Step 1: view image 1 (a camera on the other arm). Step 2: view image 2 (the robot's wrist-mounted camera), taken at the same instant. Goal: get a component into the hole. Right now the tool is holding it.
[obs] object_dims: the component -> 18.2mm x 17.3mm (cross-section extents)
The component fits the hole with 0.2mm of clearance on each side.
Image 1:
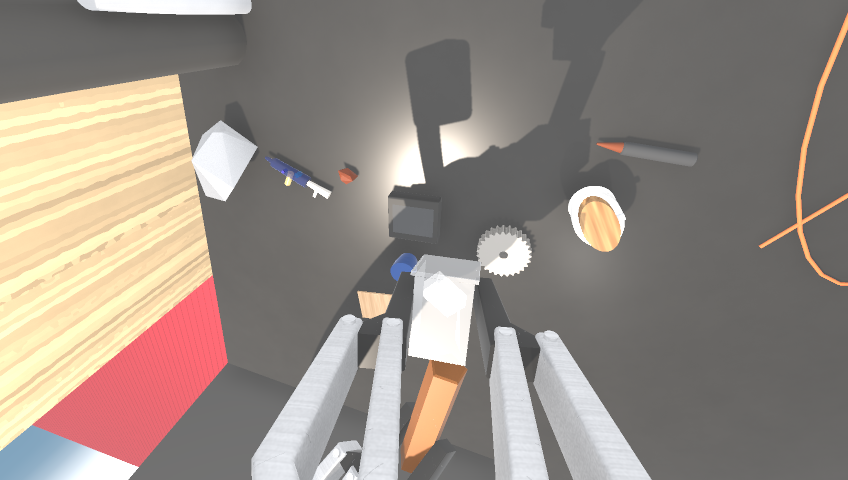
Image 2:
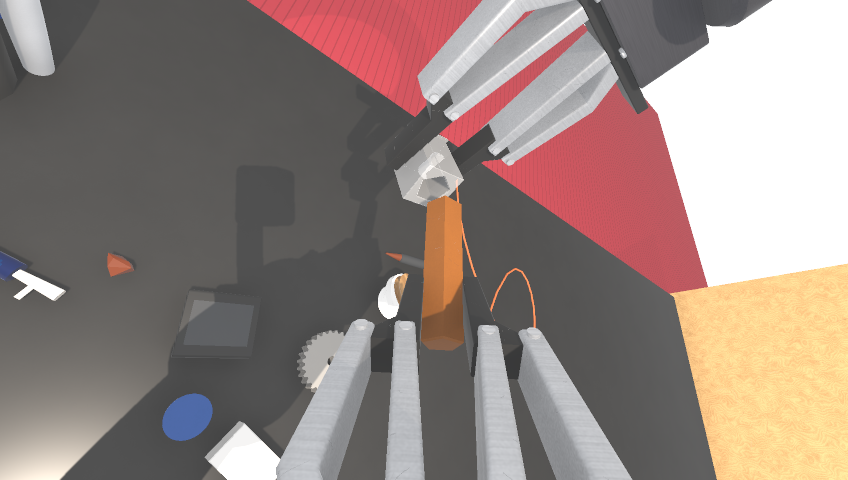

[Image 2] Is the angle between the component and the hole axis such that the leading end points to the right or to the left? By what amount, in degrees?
18 deg right
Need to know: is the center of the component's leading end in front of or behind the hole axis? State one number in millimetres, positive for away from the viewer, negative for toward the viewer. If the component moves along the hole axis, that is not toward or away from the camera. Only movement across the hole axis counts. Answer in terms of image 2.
4.4
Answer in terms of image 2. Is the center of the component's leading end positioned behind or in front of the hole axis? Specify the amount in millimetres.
4.4 mm behind
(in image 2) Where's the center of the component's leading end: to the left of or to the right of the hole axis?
Right
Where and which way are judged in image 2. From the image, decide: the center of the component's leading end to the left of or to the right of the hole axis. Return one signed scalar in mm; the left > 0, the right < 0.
-1.9
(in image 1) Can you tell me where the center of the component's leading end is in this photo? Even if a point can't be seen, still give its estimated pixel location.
(448, 366)
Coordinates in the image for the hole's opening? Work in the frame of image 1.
(440, 346)
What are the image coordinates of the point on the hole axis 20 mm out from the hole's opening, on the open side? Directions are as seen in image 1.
(436, 385)
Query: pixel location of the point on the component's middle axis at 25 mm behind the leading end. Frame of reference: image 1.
(435, 401)
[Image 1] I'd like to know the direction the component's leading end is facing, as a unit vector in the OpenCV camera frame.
[0.23, -0.87, -0.44]
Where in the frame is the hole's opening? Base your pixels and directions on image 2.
(433, 189)
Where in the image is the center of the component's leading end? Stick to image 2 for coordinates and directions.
(443, 205)
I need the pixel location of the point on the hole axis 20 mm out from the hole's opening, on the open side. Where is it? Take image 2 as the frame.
(443, 215)
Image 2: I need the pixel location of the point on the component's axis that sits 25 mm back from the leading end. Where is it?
(443, 244)
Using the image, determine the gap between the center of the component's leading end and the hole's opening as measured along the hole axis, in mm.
10.0
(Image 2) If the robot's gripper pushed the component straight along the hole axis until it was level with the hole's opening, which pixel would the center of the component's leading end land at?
(438, 193)
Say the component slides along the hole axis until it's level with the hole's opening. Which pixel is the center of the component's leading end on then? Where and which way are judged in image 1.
(450, 346)
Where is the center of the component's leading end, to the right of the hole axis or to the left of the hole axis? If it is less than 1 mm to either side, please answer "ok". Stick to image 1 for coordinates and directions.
Right
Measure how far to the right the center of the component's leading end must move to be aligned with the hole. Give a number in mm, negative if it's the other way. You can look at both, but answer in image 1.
-4.8
